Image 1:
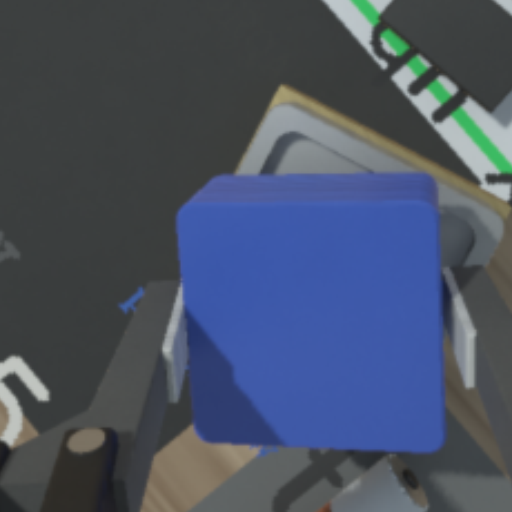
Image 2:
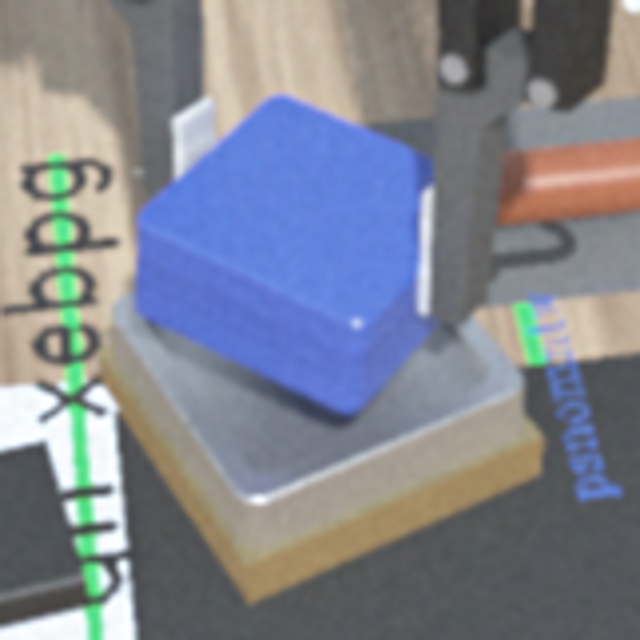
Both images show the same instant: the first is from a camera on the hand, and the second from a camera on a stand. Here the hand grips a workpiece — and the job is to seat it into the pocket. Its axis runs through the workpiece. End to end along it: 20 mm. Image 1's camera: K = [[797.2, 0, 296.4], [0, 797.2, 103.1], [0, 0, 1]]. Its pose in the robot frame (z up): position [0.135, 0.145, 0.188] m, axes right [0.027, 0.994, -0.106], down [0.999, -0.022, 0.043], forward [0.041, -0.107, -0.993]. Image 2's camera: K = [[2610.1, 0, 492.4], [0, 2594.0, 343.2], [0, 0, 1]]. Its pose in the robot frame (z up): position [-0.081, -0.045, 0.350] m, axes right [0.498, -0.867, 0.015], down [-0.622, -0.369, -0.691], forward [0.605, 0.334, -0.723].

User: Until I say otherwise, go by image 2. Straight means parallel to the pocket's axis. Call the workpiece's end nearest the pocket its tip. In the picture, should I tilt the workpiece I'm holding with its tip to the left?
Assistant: No
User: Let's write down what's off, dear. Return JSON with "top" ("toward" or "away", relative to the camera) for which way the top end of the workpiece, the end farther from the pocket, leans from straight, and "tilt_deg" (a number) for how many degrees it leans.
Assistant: {"top": "away", "tilt_deg": 3}
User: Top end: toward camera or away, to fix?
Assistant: toward
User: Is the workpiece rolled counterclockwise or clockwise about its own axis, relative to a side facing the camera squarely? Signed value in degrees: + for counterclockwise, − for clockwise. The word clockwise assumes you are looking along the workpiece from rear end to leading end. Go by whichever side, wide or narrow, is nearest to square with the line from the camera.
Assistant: -28
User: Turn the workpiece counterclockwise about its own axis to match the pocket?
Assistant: no
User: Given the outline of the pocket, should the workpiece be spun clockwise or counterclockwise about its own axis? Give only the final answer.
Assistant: clockwise
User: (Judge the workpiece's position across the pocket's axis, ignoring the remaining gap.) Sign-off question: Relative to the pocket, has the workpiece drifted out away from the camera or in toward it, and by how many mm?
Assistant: In toward the camera, 1.1 mm
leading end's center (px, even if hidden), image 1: (325, 284)
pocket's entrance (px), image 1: (330, 273)
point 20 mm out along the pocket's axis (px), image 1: (324, 300)
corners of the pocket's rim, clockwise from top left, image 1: (284, 124), (483, 229), (377, 421), (185, 314)
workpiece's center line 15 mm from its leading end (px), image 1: (314, 316)
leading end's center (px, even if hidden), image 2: (308, 293)
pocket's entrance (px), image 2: (314, 342)
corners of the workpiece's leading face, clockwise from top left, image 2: (131, 310), (269, 181), (479, 277), (351, 417)
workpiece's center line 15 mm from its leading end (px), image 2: (315, 226)
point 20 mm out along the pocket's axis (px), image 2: (310, 260)
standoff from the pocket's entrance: 0.0132 m
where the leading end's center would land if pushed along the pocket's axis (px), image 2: (311, 347)
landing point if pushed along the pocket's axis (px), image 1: (329, 267)
